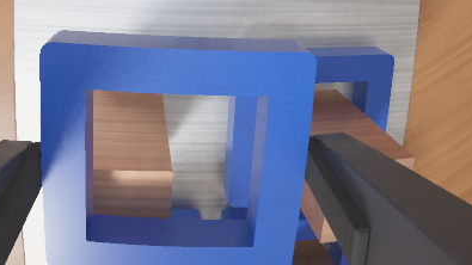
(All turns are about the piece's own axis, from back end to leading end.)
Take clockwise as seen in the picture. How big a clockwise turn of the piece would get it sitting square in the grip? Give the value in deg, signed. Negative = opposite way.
-4
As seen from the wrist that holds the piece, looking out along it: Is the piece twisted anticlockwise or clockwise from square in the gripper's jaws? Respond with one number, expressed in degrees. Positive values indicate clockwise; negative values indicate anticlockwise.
4
